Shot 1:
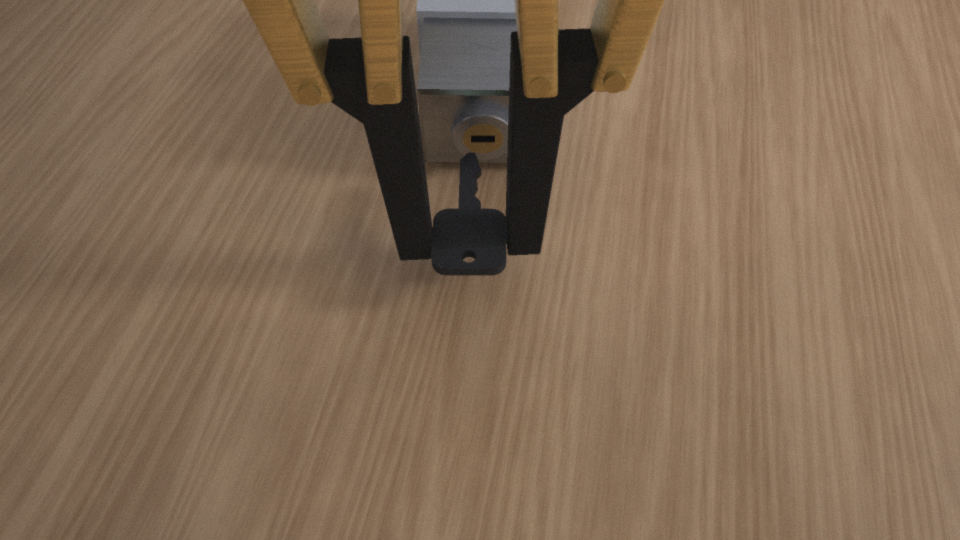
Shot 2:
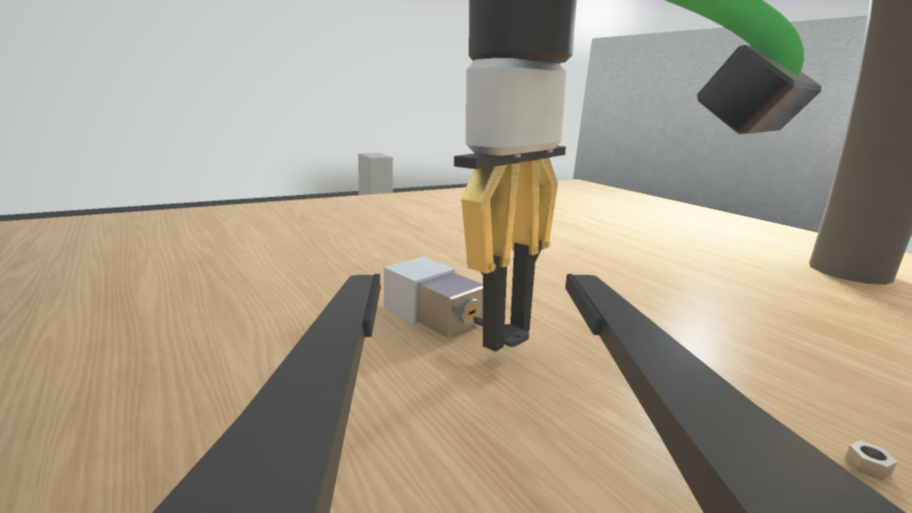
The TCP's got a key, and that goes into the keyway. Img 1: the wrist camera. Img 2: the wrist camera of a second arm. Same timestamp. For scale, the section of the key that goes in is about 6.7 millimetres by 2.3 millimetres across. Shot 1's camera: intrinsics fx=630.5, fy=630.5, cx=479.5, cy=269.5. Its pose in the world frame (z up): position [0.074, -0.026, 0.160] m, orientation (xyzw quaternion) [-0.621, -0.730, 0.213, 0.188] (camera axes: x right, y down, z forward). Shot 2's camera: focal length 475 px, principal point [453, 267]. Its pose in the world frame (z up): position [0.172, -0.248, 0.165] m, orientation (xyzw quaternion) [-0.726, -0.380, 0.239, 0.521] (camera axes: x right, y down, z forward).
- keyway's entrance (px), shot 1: [483, 138]
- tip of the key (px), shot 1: [471, 155]
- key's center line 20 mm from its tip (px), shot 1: [470, 205]
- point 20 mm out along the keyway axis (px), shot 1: [482, 188]
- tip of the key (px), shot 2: [474, 318]
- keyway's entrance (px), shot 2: [472, 312]
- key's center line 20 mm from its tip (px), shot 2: [495, 328]
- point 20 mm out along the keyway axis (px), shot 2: [493, 322]
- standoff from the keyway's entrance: 5.2 mm
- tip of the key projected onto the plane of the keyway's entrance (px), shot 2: [468, 315]
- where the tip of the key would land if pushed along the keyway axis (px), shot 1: [471, 142]
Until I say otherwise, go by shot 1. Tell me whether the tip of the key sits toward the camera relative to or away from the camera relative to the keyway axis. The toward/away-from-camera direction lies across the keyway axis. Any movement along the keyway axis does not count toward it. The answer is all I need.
away
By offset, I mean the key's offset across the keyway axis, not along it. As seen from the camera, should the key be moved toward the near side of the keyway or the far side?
near
